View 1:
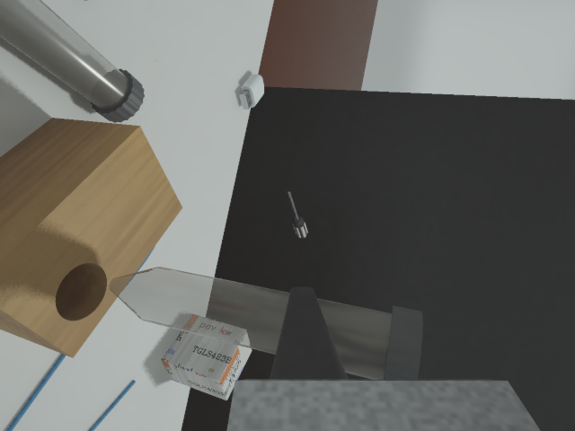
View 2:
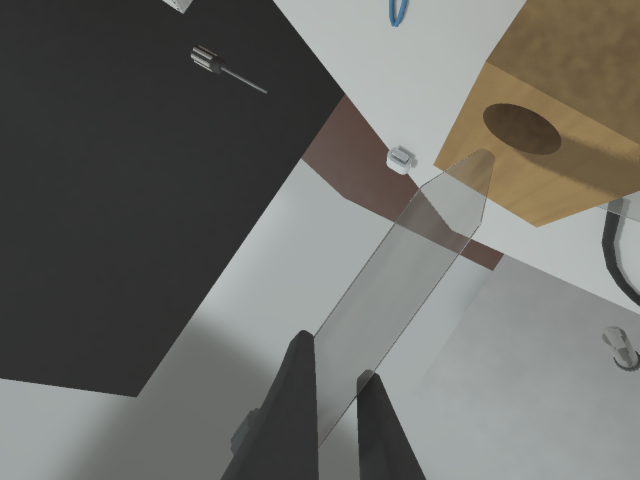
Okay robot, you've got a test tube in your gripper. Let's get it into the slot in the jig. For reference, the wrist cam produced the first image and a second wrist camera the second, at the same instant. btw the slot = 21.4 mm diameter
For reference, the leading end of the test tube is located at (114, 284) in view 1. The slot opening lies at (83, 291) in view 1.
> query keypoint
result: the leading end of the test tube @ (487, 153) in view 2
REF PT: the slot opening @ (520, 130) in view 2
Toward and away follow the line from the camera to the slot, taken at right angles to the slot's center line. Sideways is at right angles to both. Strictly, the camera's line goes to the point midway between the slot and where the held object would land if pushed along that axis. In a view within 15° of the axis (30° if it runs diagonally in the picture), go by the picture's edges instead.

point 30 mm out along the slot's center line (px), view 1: (148, 311)
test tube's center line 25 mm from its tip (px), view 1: (170, 297)
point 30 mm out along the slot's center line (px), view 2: (457, 223)
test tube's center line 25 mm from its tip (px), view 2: (435, 225)
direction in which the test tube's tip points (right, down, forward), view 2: [0.58, -0.82, -0.04]
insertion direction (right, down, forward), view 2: [0.56, -0.83, 0.02]
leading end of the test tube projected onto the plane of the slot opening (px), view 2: (500, 133)
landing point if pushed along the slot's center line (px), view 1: (100, 280)
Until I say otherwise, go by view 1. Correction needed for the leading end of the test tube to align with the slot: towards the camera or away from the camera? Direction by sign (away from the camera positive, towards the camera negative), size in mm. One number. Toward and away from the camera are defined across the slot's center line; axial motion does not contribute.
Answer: -6
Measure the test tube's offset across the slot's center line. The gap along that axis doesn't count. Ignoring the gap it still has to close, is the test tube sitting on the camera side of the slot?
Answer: No
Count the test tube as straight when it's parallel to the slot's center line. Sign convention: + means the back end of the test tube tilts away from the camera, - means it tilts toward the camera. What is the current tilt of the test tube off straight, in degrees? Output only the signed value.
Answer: +3
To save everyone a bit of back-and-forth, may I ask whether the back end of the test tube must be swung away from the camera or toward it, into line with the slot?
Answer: Toward
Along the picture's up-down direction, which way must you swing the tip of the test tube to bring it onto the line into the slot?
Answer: Upward
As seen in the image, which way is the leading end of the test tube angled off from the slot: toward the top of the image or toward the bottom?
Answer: bottom
